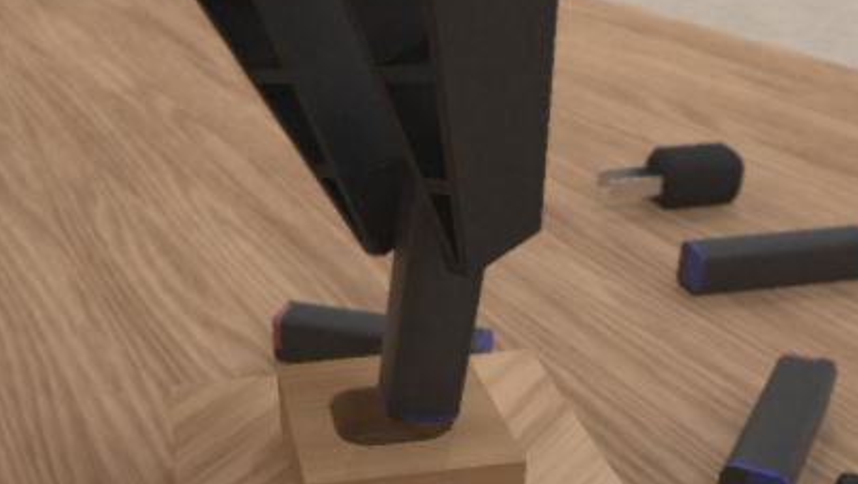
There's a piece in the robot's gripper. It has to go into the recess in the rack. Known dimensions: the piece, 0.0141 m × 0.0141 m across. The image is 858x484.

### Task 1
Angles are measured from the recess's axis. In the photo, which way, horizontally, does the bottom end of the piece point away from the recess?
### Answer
Left

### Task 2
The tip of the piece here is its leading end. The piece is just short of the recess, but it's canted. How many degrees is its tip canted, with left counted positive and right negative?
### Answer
+6°

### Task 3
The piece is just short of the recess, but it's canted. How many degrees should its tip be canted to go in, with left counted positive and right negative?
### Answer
-6°

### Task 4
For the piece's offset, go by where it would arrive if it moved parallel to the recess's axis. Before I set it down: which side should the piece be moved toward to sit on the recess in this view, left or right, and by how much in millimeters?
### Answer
Left, 5.4 millimeters

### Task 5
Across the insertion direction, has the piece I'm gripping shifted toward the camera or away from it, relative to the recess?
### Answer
It has shifted away from the camera.

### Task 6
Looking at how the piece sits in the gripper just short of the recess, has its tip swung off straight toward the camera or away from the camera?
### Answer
Its tip has swung 3° away from the camera.

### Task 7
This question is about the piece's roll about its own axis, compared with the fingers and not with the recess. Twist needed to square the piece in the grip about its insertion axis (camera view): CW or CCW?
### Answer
CCW
